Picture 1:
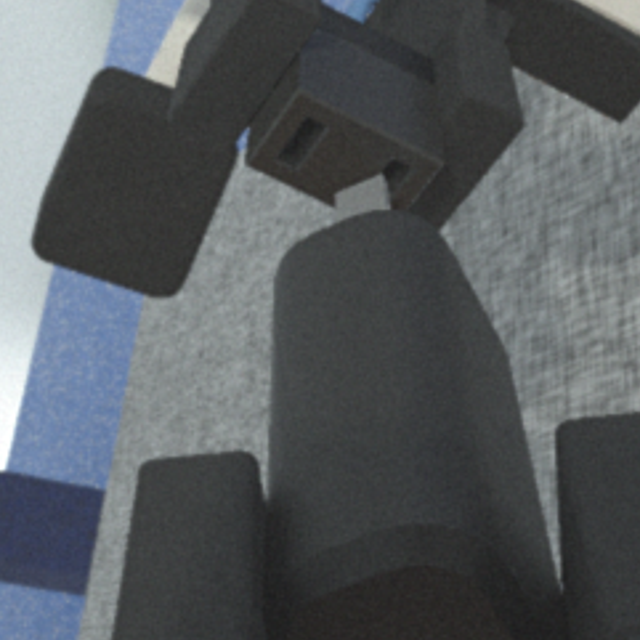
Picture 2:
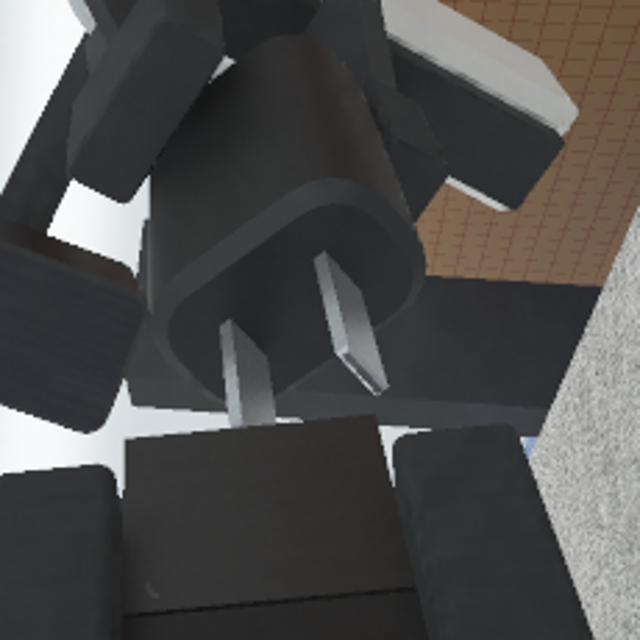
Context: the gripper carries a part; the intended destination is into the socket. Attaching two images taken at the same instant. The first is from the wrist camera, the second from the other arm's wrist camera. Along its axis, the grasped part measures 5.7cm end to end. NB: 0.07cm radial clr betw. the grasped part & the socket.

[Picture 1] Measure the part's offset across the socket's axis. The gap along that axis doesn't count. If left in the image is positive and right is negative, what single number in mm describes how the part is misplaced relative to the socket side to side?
-4.8 mm

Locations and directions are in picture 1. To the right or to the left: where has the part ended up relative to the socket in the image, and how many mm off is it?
To the right, 4.8 mm

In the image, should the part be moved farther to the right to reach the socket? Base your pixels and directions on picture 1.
No

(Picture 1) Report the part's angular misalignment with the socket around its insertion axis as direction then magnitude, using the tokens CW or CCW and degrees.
CW 33

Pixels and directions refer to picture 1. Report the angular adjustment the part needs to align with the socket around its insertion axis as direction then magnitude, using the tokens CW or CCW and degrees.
CCW 33

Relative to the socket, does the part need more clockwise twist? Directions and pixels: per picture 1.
No.

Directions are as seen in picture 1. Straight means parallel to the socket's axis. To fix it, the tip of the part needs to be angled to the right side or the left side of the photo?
It needs to be angled to the right side.

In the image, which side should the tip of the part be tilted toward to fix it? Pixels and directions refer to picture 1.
Right

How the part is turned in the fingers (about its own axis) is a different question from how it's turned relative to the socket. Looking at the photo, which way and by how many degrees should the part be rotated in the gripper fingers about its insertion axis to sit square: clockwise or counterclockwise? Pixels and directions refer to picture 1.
clockwise, 20°

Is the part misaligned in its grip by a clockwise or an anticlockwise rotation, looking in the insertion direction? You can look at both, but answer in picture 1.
Anticlockwise

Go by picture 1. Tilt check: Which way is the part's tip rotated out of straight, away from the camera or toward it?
The tip is rotated 4° away from the camera.

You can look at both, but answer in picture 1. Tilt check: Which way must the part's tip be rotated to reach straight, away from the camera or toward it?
The tip must be rotated 4° toward the camera.

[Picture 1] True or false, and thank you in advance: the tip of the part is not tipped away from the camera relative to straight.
False

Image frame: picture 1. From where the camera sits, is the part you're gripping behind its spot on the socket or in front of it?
Behind
